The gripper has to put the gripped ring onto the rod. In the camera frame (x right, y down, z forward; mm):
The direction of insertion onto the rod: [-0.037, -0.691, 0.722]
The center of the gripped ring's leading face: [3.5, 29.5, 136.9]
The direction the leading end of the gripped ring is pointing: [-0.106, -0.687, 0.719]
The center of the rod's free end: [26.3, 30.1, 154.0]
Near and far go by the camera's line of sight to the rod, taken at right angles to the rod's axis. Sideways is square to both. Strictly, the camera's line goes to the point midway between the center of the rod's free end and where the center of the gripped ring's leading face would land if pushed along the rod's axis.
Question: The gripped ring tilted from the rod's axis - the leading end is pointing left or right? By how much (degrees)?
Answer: 4° left
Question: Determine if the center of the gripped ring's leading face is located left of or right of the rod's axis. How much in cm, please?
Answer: 2.12 cm left
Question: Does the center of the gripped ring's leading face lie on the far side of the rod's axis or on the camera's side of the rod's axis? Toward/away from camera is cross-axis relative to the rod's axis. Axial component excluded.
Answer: Camera's side
